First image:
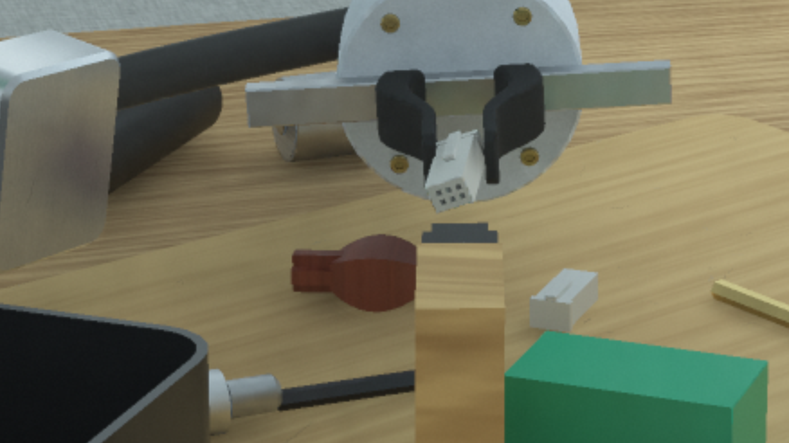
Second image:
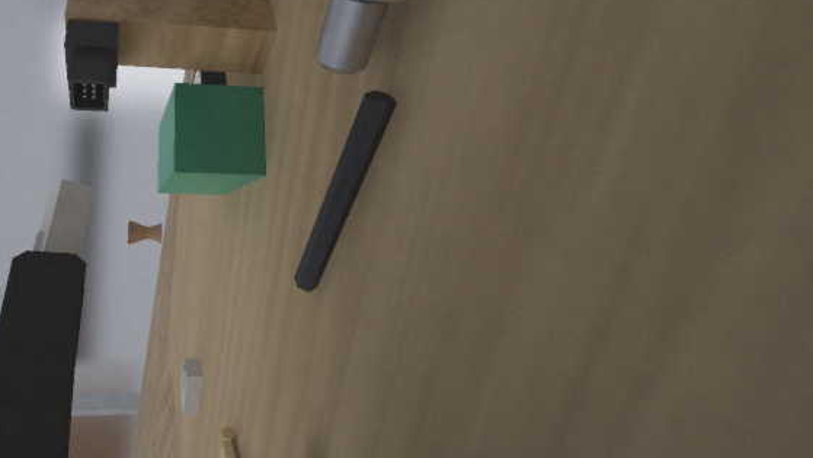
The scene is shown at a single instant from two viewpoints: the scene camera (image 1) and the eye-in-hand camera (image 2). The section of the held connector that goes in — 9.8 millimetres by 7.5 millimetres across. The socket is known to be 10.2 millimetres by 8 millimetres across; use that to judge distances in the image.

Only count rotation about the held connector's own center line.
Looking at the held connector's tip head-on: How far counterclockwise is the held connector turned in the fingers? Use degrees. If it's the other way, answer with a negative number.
19
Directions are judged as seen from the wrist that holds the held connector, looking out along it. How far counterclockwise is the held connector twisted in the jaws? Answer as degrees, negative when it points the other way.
-19
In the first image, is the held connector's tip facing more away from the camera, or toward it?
toward
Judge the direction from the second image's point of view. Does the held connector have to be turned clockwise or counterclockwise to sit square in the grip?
counterclockwise
